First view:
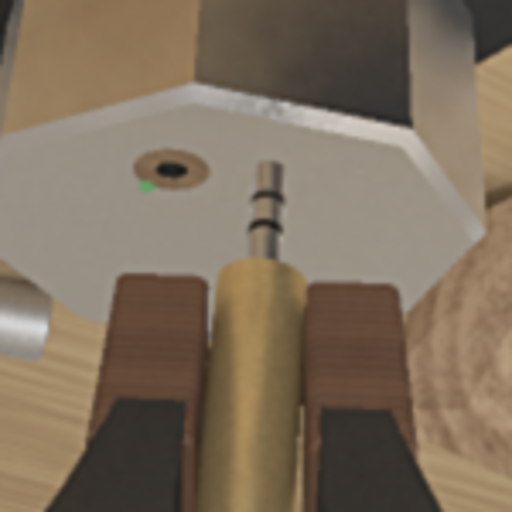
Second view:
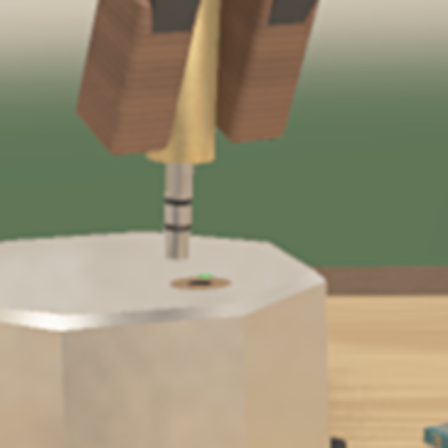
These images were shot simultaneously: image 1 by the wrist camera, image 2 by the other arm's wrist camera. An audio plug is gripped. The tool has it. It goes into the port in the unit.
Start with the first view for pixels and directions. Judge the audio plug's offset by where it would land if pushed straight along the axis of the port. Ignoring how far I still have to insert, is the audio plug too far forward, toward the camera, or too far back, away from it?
It's too far forward.

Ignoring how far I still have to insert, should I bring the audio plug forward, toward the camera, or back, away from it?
I should bring it back.

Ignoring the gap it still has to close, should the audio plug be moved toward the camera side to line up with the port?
No

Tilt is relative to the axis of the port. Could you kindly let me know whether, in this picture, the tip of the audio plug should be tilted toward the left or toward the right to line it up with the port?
The tip should be tilted toward the left.

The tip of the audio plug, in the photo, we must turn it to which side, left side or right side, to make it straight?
left

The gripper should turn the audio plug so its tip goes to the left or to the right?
So the tip goes to the left.

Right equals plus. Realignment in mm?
-10.7 mm

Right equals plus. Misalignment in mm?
10.7 mm

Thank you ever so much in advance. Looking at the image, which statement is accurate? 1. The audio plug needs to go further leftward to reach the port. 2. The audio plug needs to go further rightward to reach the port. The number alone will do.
1

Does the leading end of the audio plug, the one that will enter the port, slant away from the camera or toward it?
away

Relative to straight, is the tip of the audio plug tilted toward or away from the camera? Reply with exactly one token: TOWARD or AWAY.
AWAY
